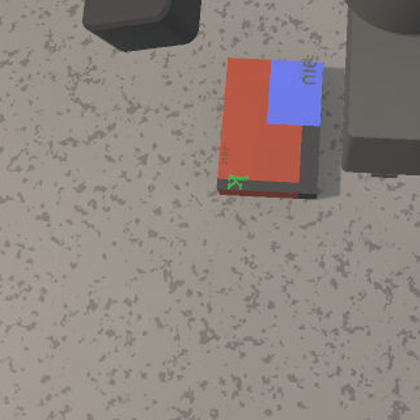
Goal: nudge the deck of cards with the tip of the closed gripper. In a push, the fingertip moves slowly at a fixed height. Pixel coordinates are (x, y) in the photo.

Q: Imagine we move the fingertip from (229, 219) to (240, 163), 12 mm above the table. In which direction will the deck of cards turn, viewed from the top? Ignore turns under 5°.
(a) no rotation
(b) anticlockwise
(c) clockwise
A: c
